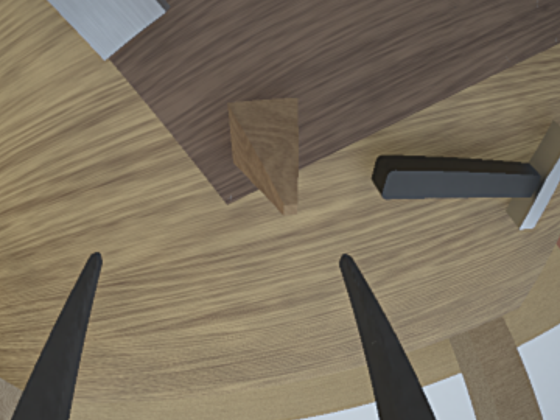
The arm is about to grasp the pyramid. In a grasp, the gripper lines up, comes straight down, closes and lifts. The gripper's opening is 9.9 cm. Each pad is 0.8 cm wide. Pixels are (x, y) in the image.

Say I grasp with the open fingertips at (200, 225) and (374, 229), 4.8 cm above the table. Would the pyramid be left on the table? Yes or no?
Yes
